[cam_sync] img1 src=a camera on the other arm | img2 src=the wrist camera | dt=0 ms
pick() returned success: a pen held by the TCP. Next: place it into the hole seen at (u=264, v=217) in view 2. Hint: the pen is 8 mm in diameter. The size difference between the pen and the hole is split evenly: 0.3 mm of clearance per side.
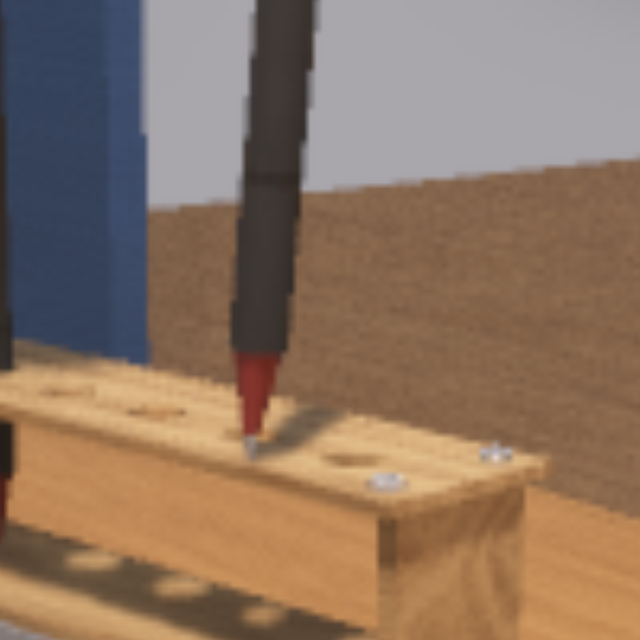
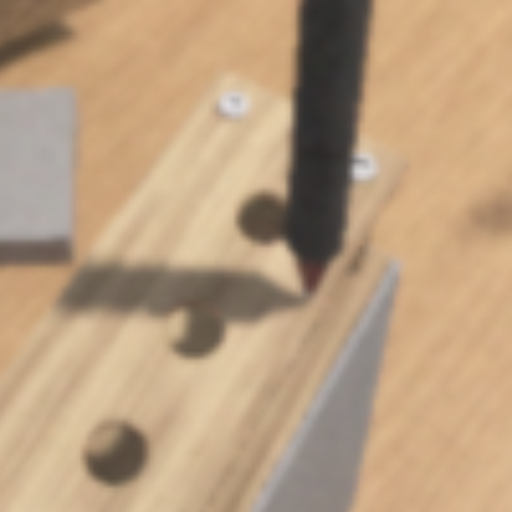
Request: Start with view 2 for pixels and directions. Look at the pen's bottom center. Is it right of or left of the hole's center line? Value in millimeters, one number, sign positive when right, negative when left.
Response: +6.9
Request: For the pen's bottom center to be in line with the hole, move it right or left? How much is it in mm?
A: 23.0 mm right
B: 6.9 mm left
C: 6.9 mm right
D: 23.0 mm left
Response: B
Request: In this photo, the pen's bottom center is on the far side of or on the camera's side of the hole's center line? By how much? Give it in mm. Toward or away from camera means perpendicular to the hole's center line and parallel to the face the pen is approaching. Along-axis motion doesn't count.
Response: camera's side, 12.7 mm
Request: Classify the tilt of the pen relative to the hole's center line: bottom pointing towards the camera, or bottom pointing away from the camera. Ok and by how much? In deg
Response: towards, 5°
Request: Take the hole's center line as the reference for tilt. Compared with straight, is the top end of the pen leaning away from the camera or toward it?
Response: Away
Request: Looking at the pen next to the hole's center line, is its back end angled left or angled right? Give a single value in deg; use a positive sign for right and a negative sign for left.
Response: 0
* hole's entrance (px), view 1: (353, 458)
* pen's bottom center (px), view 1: (249, 461)
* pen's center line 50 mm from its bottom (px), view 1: (279, 88)
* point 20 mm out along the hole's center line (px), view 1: (355, 313)
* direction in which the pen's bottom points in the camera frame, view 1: [-0.08, 0.94, 0.34]
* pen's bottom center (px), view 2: (309, 300)
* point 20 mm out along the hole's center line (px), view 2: (266, 144)
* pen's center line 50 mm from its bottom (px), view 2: (329, 69)
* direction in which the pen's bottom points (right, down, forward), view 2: [0.04, 0.68, 0.73]
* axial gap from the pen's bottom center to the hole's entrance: 0.2 mm
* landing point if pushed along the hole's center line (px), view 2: (309, 301)
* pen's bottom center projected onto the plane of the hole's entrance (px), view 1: (249, 462)
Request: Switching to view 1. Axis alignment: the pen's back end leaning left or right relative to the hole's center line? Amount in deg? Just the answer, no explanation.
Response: right, 5°
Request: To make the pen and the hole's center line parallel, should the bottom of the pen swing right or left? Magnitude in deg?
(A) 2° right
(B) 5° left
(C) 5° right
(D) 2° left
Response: C
